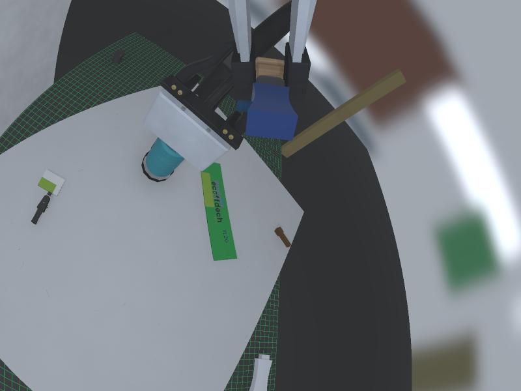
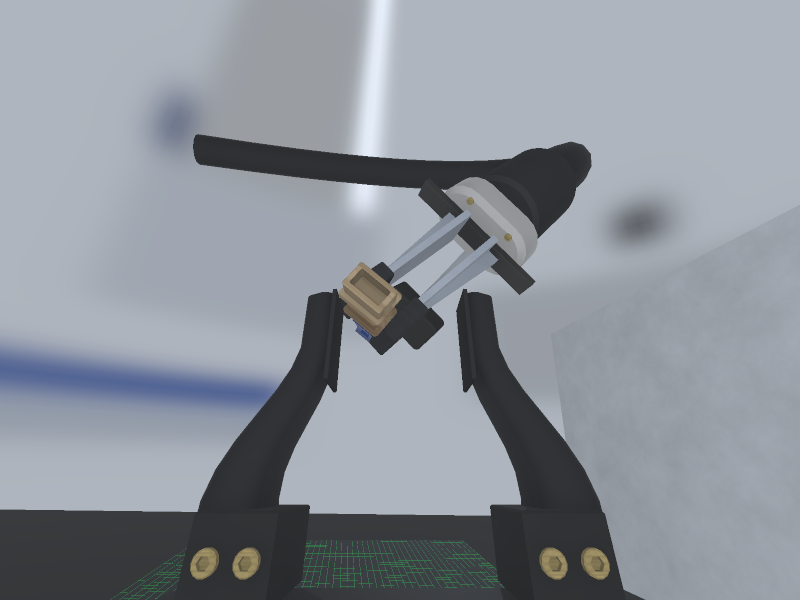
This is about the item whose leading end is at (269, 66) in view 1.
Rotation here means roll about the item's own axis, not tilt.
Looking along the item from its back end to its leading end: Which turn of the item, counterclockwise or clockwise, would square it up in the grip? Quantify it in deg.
counterclockwise, 7°
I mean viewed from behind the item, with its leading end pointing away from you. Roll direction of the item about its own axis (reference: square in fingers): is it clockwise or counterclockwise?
clockwise
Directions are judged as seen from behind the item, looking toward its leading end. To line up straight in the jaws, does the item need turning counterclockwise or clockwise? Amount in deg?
counterclockwise, 7°
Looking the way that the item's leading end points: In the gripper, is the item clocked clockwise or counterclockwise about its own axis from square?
clockwise
